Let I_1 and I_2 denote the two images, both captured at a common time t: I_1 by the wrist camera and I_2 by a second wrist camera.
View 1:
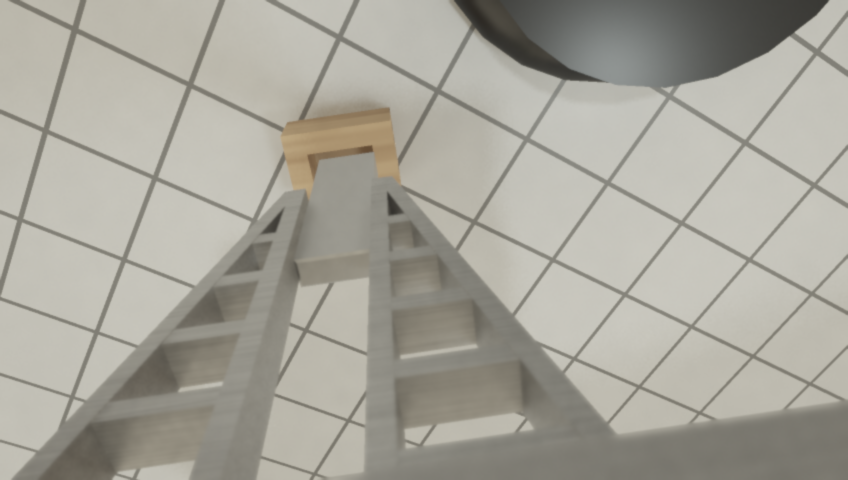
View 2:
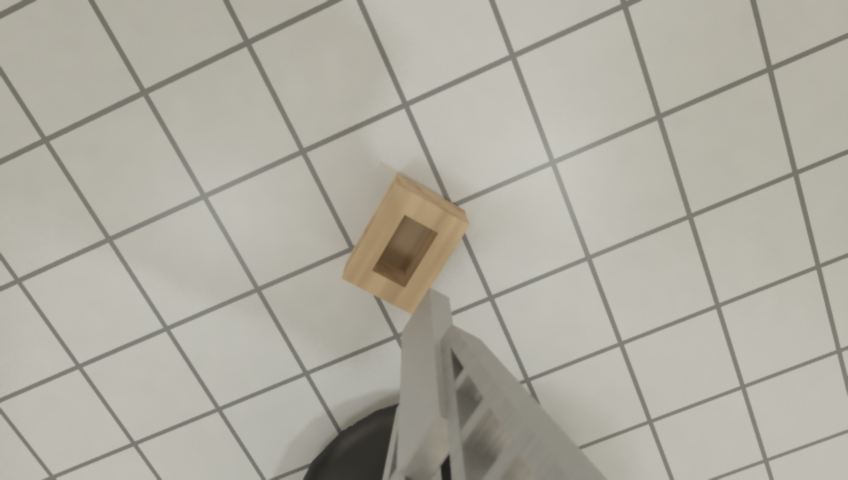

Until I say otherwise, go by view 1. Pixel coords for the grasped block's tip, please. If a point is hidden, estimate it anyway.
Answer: (348, 165)
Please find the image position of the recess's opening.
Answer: (343, 167)
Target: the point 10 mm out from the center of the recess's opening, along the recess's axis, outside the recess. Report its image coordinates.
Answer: (341, 178)
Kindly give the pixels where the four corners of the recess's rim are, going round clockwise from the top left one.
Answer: (307, 154), (372, 145), (378, 179), (315, 188)
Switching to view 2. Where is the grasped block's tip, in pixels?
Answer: (425, 313)
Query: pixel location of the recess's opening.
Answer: (404, 252)
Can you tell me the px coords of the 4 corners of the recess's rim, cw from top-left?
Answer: (404, 214), (438, 233), (404, 287), (371, 270)
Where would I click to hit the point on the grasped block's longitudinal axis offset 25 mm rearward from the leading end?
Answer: (427, 361)
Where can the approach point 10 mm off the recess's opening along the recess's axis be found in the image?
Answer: (404, 263)
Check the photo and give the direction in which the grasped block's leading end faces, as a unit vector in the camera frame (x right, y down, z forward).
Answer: [-0.02, -0.31, 0.95]
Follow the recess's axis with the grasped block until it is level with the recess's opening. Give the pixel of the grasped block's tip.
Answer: (423, 278)
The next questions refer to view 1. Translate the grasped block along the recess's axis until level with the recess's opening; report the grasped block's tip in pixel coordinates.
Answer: (352, 137)
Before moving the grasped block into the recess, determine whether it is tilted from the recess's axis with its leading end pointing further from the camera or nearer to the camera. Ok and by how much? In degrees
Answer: 0°
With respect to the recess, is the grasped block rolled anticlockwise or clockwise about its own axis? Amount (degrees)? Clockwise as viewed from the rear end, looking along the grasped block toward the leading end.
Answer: 0°
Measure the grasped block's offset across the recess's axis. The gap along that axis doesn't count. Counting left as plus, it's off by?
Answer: -1.6 mm
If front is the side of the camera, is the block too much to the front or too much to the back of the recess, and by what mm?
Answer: Too much to the front, 10.0 mm.
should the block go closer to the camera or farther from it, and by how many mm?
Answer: farther from the camera, 10.0 mm
